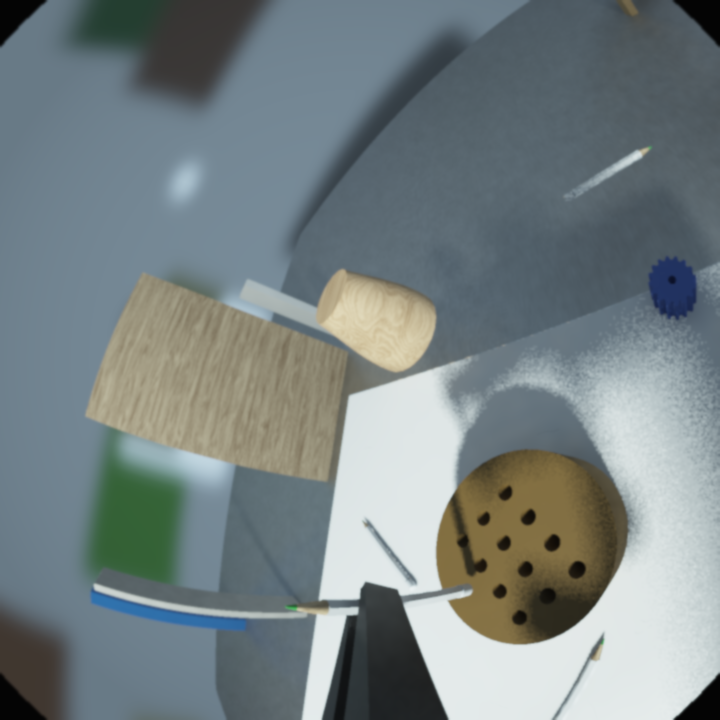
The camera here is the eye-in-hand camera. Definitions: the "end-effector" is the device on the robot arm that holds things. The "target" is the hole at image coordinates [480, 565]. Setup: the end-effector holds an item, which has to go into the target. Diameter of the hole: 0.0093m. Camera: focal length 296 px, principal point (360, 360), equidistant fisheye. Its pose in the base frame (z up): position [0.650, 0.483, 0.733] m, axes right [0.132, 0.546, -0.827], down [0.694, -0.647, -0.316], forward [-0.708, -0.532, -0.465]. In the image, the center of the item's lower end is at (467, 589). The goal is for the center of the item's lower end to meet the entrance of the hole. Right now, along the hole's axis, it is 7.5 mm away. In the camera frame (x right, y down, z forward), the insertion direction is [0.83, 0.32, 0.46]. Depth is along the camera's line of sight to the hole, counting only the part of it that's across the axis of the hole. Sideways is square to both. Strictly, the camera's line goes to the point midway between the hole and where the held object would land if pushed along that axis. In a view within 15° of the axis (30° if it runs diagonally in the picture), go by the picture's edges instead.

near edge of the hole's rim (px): (487, 562)
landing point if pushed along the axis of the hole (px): (475, 586)
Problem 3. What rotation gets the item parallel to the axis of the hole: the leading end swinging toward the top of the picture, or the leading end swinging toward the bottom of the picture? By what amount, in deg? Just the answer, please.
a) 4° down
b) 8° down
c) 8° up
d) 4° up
d
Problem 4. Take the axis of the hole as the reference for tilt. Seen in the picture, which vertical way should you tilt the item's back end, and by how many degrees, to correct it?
Down, 4°
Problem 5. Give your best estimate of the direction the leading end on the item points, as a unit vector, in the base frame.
[0.07, -0.10, -0.99]
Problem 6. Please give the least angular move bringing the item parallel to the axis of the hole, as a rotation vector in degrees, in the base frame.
[6, 4, 0]
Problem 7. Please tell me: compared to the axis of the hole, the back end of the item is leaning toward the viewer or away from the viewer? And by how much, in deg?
toward, 6°
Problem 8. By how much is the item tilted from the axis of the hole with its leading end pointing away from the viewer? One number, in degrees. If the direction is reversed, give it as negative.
+6
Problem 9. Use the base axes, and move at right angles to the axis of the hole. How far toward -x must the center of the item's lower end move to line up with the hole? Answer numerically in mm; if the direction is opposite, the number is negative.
+11.7
